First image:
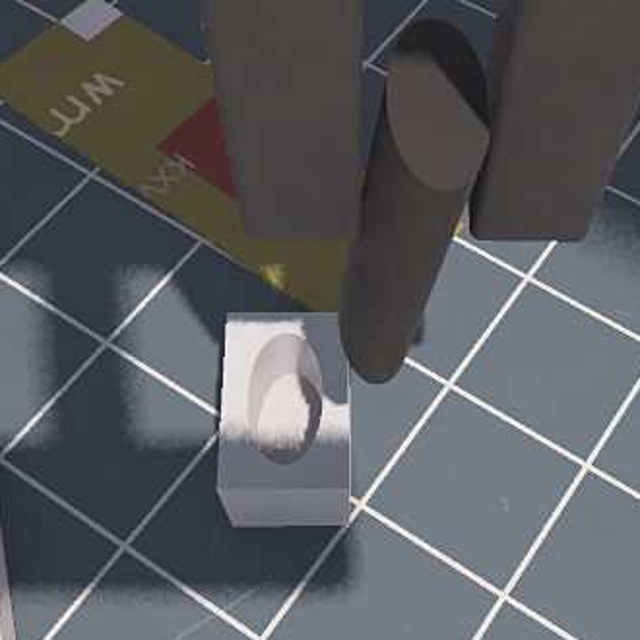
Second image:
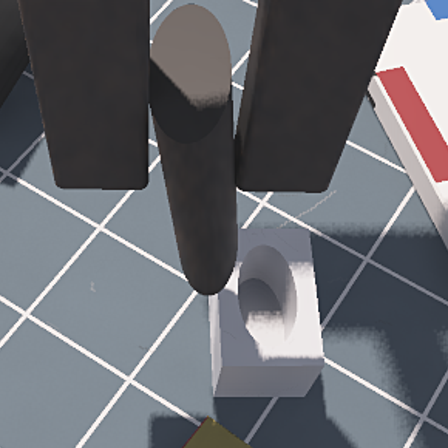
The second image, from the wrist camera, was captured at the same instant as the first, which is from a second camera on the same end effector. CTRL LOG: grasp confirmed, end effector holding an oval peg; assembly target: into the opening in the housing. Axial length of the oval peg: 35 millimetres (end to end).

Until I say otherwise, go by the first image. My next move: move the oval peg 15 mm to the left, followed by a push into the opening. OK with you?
No. Tilt the oval peg's tail end 9.1° to the left, pivoting on its tip. Then make that move, and slide it straight in.
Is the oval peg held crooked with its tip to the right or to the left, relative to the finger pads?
Left
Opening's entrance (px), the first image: [285, 396]
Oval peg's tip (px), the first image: [375, 314]
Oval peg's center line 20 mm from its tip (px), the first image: [405, 211]
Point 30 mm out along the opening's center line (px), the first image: [264, 280]
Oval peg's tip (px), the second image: [207, 239]
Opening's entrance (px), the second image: [267, 294]
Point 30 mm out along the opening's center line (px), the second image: [300, 198]
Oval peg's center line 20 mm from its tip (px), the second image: [198, 158]
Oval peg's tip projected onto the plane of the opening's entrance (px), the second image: [198, 300]
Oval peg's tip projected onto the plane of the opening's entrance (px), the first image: [373, 389]
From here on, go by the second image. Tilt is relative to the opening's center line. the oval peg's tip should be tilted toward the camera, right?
yes
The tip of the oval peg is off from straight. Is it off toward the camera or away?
away
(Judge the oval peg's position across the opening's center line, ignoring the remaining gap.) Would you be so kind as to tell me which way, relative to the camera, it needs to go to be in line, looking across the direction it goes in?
Away from the camera
